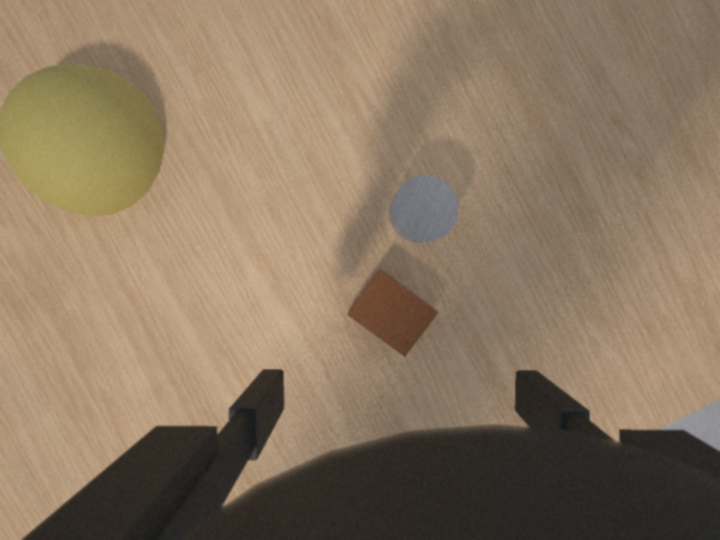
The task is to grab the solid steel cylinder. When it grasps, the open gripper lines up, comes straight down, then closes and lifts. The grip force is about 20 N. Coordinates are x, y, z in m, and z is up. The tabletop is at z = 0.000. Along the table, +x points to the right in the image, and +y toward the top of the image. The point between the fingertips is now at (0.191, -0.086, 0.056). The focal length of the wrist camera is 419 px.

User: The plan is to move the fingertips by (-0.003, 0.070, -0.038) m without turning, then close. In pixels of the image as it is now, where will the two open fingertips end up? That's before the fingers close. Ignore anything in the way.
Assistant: (292, 208) and (480, 207)

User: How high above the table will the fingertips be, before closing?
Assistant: 0.017 m

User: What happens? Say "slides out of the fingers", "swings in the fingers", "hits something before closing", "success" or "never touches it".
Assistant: success

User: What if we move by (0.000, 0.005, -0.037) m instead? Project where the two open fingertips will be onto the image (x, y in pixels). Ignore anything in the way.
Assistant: (301, 350) and (486, 350)

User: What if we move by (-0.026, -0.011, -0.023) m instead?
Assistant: (236, 396) and (434, 397)

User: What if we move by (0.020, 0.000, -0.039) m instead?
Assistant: (344, 360) and (529, 361)

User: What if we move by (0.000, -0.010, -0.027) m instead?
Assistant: (297, 389) and (492, 391)

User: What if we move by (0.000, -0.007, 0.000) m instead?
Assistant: (284, 407) and (514, 409)

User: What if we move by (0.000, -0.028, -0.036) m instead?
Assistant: (301, 422) and (485, 423)

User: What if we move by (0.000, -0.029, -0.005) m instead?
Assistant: (288, 458) and (508, 461)
